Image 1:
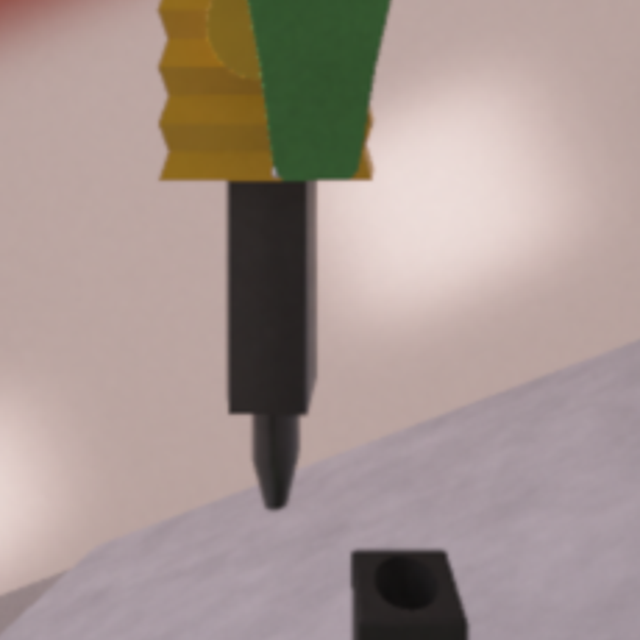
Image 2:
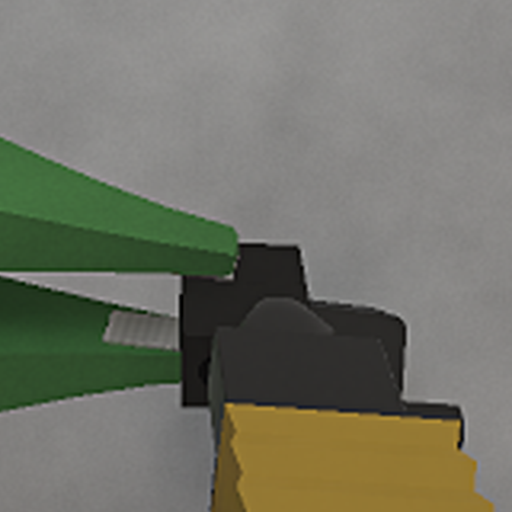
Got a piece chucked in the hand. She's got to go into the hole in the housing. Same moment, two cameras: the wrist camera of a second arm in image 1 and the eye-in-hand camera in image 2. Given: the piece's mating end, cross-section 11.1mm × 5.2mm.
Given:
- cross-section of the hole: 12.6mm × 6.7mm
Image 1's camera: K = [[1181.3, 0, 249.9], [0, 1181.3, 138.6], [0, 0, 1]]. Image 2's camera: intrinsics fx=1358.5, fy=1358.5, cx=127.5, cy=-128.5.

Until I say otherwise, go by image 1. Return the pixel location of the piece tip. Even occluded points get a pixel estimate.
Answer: [276, 501]

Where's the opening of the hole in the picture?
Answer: [405, 582]

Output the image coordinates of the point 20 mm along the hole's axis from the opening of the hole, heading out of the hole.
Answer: [404, 396]

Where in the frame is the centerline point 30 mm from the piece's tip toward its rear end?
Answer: [274, 225]

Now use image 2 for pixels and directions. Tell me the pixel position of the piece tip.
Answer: [280, 307]

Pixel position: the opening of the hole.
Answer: [248, 373]

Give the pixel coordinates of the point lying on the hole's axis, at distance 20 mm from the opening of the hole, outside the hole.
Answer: [258, 476]

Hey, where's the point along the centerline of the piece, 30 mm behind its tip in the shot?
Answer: [319, 474]

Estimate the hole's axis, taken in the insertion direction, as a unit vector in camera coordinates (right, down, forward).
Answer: [0.03, -0.21, 0.98]

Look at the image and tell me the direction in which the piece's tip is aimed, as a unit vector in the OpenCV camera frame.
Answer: [-0.02, -0.22, 0.97]

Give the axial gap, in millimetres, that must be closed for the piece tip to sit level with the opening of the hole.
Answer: 7.6 mm

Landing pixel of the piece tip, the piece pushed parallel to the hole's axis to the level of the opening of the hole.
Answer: [275, 275]

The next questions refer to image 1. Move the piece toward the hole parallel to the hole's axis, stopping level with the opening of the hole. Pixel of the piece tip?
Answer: [277, 570]

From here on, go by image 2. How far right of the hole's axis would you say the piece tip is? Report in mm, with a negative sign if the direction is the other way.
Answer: 4.9

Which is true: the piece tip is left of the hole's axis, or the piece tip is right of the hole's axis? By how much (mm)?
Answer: right, 4.9 mm

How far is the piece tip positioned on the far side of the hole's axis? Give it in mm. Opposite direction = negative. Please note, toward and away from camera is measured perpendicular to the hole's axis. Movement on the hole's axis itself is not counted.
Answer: -13.1

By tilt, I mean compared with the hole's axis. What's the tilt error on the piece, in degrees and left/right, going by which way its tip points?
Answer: 3° left

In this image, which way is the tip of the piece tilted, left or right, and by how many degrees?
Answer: Left, 3 degrees

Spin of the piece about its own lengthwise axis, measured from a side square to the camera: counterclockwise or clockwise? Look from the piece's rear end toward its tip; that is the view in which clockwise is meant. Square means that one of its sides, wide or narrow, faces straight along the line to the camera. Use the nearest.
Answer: clockwise

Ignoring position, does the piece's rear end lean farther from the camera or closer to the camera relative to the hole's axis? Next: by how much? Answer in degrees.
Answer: farther, 1 degree

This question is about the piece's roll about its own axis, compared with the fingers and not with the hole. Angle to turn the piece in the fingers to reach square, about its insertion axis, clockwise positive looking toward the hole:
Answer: -7°

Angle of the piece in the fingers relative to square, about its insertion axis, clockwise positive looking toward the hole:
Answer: +7°

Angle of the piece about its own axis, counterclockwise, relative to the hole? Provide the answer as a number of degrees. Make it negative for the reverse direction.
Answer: -4

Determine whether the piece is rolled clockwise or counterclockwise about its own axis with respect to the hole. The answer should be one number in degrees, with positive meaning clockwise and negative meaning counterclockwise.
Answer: 4
